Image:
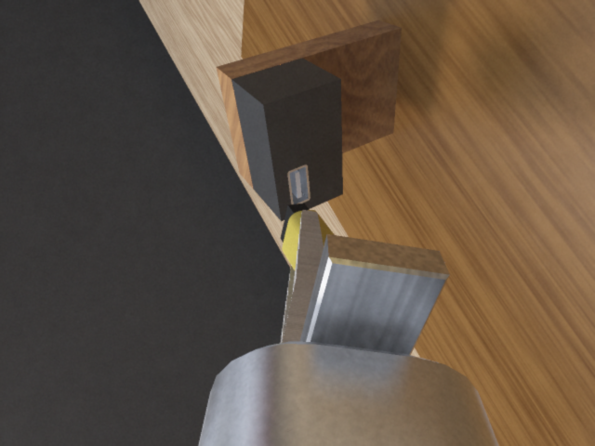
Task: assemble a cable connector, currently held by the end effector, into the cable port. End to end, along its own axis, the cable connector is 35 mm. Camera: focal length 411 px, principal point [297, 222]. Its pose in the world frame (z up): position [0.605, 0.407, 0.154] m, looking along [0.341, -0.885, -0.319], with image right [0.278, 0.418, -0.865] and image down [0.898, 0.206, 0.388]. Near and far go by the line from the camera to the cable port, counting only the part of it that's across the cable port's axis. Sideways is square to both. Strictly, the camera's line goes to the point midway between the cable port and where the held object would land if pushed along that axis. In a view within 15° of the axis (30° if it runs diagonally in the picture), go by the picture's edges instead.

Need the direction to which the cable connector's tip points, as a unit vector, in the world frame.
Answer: [-0.44, -0.89, -0.08]
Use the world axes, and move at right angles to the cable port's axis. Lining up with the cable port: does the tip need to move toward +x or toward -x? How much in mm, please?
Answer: 0.8 mm -x
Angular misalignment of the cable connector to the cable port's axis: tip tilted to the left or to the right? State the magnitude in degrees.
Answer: 5° right
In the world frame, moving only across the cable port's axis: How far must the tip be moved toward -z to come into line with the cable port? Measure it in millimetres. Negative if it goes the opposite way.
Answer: +14.5
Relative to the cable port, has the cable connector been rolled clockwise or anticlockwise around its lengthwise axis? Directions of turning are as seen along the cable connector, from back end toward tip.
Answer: clockwise
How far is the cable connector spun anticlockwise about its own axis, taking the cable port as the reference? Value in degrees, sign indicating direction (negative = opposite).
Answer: -17
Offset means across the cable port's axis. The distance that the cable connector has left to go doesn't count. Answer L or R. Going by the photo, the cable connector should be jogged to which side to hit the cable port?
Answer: R
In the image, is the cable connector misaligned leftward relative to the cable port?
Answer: Yes
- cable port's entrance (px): [299, 186]
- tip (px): [291, 220]
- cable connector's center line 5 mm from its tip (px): [296, 227]
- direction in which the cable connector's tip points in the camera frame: [-0.43, -0.61, 0.66]
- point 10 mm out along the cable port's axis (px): [310, 196]
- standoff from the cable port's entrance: 18.5 mm
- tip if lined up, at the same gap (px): [320, 206]
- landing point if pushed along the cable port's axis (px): [272, 199]
